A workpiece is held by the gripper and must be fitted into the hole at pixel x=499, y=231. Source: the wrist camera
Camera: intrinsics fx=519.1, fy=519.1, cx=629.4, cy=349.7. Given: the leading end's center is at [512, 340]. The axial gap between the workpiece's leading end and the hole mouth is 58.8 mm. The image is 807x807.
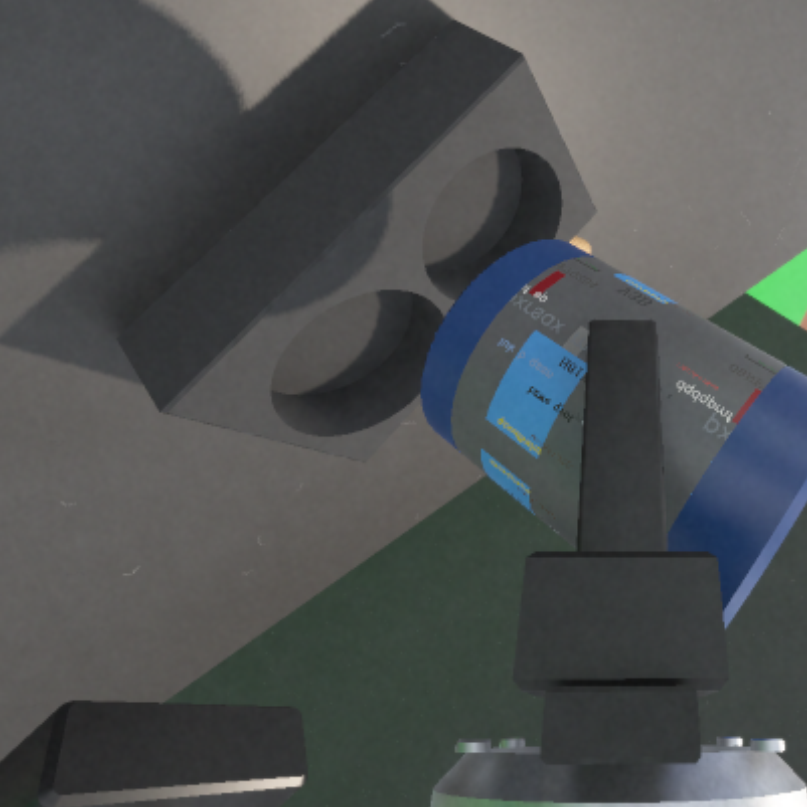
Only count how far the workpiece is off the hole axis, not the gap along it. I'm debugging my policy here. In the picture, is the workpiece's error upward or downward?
Downward
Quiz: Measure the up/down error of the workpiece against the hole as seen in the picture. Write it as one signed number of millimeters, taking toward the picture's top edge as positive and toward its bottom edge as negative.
-25 mm
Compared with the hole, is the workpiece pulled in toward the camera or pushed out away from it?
Pulled in
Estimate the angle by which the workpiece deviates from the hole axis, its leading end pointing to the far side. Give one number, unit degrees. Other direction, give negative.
-3
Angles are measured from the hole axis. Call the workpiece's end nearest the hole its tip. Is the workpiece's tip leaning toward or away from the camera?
It's leaning toward the camera.
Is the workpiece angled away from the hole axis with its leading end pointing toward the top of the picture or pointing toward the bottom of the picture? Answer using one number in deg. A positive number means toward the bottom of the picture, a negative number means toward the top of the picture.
5
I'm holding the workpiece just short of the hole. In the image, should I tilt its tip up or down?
Up
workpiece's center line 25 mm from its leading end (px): [581, 387]
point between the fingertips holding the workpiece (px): [622, 409]
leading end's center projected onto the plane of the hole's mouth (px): [396, 240]
